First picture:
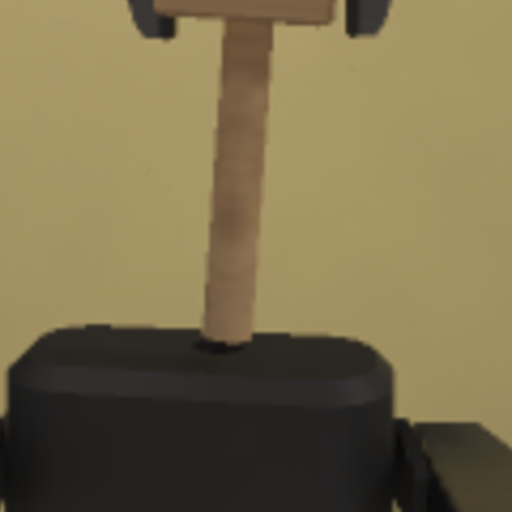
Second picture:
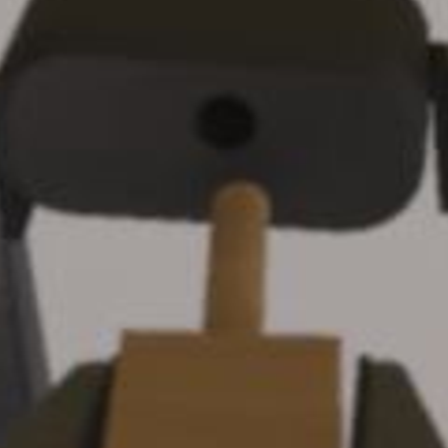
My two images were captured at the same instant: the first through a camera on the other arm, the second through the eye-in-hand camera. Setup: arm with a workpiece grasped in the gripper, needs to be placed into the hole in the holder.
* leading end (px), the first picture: (227, 335)
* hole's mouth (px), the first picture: (218, 345)
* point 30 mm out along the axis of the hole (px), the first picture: (221, 39)
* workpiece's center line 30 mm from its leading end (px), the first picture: (249, 12)
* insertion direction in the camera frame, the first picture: [-0.01, 1.00, -0.02]
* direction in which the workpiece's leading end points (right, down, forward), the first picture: [-0.07, 1.00, -0.01]
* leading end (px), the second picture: (240, 206)
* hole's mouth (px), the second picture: (225, 123)
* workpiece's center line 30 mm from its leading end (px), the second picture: (226, 425)
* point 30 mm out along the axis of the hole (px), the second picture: (183, 326)
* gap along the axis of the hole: 2.8 mm
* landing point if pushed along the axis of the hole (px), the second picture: (243, 189)
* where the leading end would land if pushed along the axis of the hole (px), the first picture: (227, 365)

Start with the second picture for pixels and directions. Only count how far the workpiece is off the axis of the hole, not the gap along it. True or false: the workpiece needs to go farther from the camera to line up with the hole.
False

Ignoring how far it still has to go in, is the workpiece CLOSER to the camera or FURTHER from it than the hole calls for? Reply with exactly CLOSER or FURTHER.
FURTHER

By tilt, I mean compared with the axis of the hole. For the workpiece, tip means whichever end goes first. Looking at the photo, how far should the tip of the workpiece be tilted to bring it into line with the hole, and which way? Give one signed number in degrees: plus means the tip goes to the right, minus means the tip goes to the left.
3.4°

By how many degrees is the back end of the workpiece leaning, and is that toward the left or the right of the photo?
3.4°, toward the right.

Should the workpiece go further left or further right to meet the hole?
left

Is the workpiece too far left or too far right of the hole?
right

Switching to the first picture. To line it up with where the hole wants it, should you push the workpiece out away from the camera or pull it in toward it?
Push out

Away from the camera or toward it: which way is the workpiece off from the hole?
toward

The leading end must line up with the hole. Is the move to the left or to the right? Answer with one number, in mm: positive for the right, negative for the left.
-0.8
